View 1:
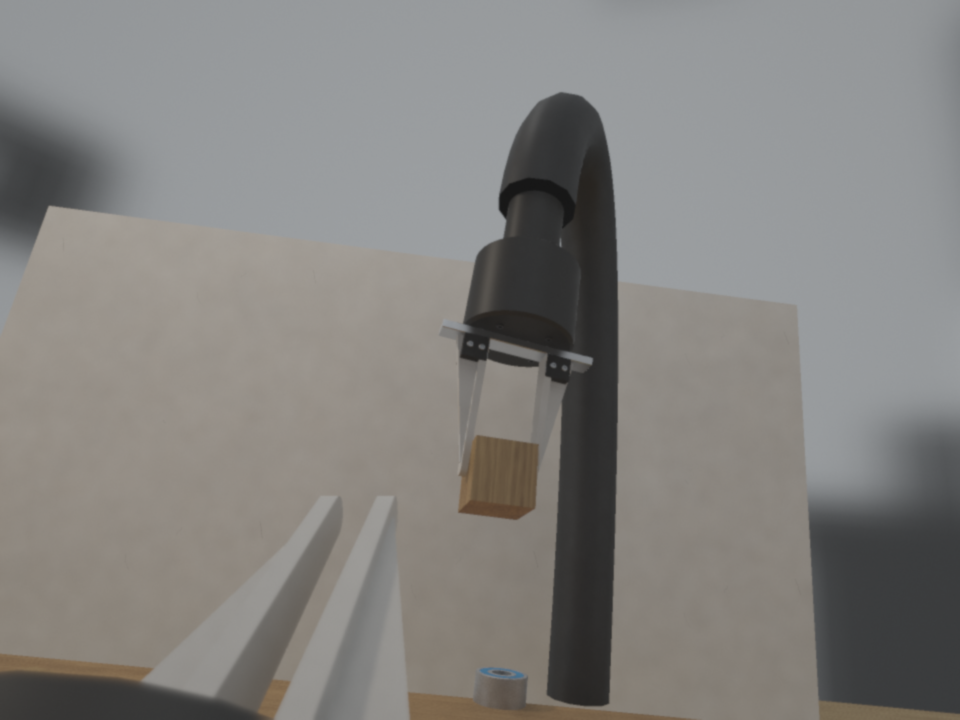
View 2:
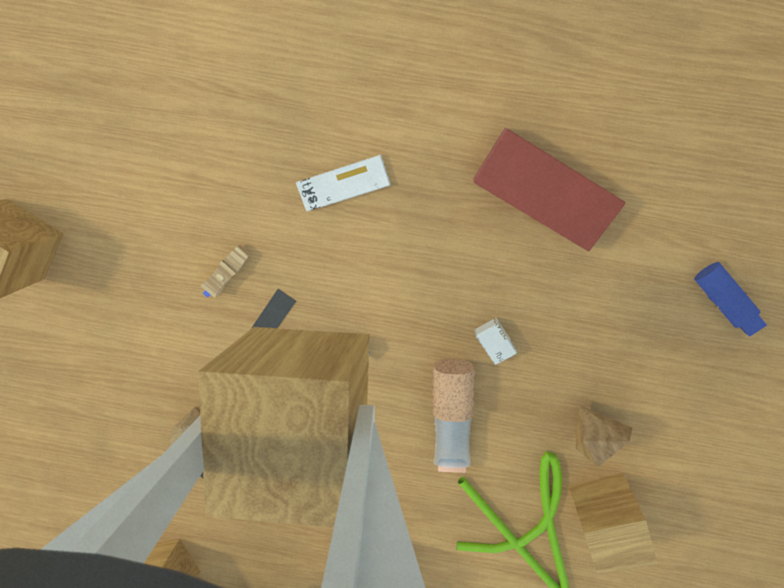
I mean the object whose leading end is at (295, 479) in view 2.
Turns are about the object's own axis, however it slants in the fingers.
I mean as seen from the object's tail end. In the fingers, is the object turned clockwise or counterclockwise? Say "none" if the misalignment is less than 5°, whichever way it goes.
none

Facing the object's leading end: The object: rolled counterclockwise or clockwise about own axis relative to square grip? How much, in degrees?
4° counterclockwise
